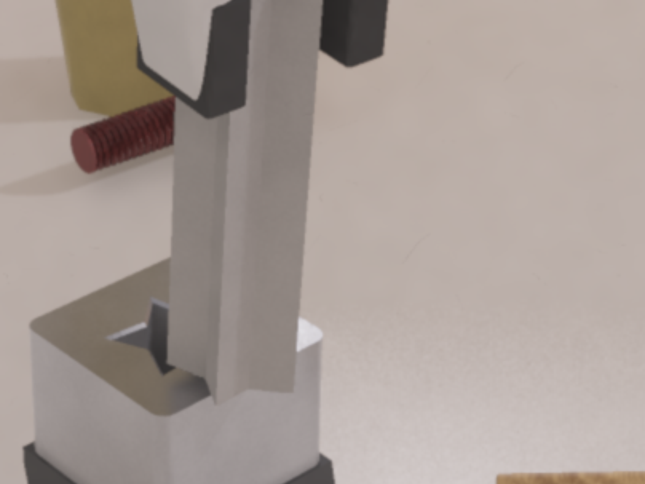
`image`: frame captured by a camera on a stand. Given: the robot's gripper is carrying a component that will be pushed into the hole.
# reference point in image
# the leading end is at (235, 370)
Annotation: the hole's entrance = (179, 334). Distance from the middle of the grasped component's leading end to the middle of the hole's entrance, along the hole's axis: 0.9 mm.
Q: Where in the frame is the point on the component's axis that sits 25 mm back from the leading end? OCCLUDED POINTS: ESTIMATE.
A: (241, 262)
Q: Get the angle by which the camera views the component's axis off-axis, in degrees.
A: 51
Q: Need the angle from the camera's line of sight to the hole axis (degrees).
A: 56
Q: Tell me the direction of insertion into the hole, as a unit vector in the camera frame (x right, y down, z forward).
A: [0.04, 0.90, 0.43]
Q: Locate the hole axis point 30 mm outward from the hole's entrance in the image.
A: (177, 201)
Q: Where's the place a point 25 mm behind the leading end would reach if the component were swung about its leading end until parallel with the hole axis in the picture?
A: (236, 256)
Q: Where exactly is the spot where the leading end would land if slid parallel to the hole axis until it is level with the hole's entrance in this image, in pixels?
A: (235, 374)
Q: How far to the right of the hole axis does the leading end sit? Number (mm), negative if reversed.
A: 11
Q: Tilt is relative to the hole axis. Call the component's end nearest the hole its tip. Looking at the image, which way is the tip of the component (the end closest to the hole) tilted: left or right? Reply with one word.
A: left
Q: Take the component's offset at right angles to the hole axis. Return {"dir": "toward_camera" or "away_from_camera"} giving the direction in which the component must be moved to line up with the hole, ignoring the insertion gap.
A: {"dir": "away_from_camera"}
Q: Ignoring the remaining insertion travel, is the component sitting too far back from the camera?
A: No.
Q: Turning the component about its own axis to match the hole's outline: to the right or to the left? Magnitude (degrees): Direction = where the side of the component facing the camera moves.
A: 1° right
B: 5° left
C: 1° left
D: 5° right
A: D
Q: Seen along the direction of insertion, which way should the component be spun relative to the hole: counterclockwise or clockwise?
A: It should be spun counterclockwise.
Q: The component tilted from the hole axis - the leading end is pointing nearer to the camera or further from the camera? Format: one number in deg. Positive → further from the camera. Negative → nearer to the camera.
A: 4
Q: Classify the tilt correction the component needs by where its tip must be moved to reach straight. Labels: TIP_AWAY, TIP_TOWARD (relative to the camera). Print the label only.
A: TIP_TOWARD
